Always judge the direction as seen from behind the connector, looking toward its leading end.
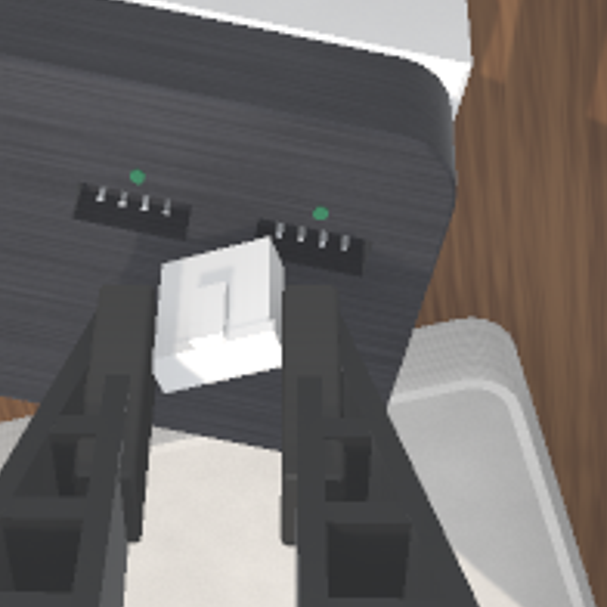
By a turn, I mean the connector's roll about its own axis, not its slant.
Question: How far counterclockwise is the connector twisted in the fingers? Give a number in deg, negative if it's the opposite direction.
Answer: 18.6
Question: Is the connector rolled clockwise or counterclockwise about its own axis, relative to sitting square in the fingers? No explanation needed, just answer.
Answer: Counterclockwise
